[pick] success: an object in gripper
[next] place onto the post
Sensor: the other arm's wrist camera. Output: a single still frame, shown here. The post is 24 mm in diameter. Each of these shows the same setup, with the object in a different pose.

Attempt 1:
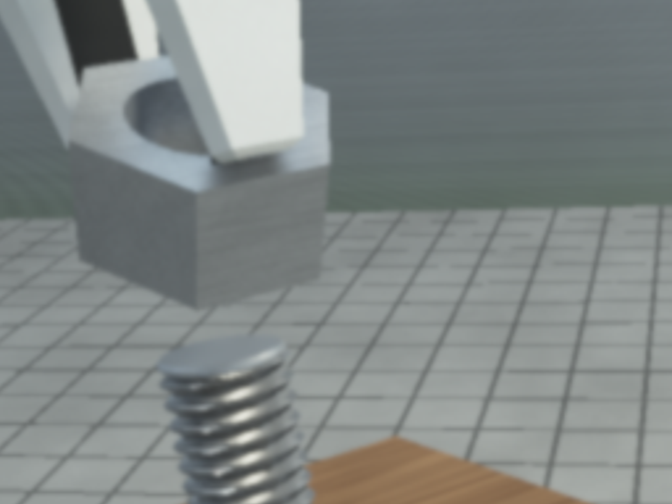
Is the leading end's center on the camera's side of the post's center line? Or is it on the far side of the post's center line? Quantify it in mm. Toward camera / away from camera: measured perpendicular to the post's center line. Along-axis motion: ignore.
camera's side, 2.8 mm

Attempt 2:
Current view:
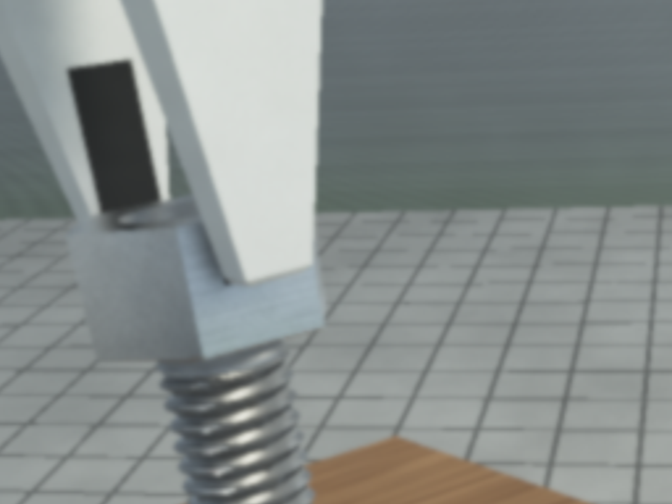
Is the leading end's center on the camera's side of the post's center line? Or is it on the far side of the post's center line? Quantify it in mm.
0.0 mm

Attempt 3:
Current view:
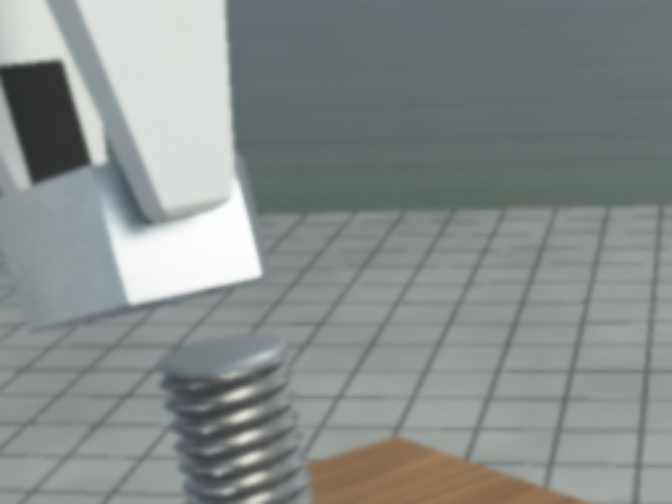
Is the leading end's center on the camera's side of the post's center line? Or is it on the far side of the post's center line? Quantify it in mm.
camera's side, 4.4 mm

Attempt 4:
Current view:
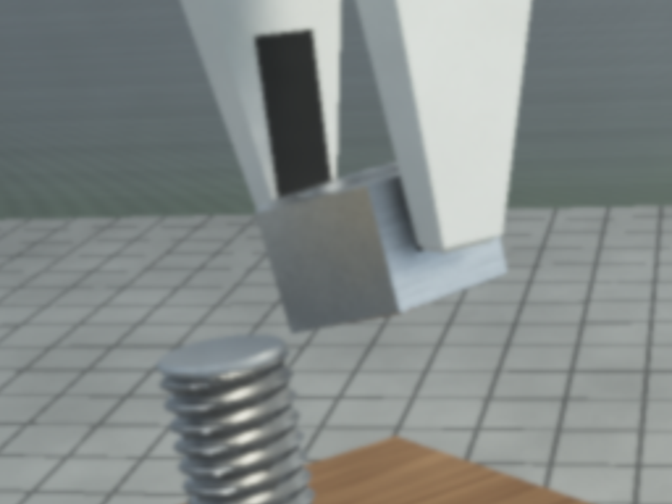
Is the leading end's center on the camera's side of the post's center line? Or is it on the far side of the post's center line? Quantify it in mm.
far side, 4.7 mm

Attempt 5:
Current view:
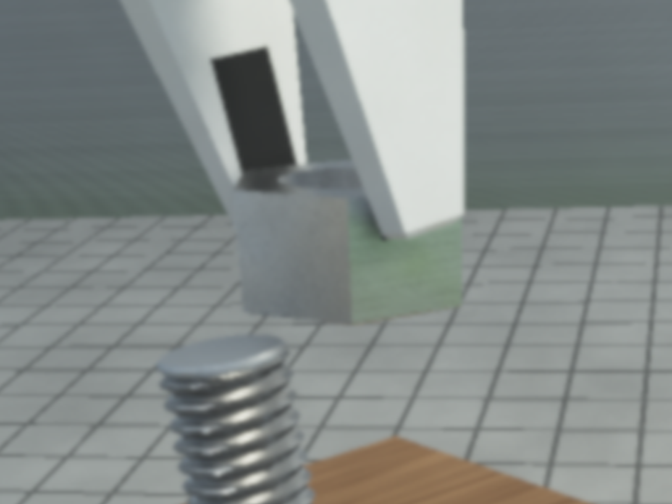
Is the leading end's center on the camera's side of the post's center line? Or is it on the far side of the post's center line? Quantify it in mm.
far side, 11.0 mm
